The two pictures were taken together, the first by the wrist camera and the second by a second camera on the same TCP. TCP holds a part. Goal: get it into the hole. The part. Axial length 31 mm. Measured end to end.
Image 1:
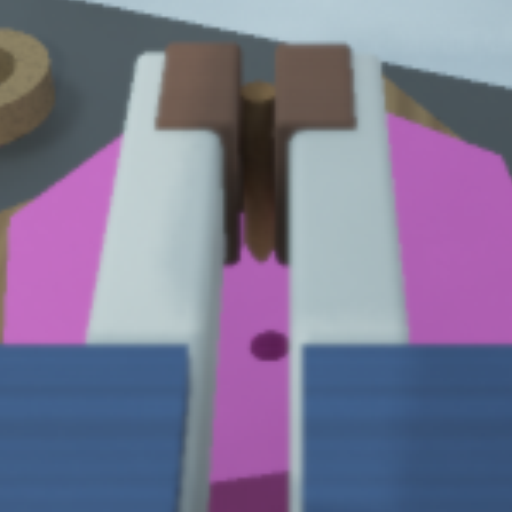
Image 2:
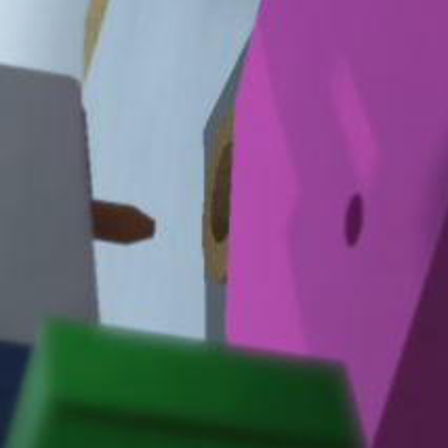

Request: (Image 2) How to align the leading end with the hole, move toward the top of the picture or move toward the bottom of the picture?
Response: up
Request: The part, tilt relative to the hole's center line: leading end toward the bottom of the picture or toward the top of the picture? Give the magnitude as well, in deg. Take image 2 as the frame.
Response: 2 degrees down
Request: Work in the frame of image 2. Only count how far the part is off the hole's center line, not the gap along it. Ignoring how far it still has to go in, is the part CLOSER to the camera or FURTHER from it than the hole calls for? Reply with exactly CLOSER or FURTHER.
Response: CLOSER
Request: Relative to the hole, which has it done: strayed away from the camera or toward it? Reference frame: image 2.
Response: toward
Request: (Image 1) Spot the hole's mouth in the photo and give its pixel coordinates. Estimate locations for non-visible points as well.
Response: (270, 345)
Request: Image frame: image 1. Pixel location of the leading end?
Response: (261, 257)
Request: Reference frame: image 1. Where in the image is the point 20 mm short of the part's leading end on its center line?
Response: (259, 153)
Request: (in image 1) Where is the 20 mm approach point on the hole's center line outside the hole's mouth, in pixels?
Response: (263, 257)
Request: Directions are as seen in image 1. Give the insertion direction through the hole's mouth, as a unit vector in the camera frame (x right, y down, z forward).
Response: [0.04, 0.83, 0.56]
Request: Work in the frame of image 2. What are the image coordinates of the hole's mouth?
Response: (353, 219)
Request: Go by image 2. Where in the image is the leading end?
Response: (153, 229)
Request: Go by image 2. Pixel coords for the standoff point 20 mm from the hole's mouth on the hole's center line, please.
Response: (200, 200)
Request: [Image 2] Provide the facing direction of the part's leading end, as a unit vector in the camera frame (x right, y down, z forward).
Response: [0.98, 0.17, 0.11]
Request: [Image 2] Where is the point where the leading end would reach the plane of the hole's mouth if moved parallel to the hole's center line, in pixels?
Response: (365, 256)
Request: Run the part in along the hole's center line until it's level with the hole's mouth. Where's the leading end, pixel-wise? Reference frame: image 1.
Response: (270, 379)
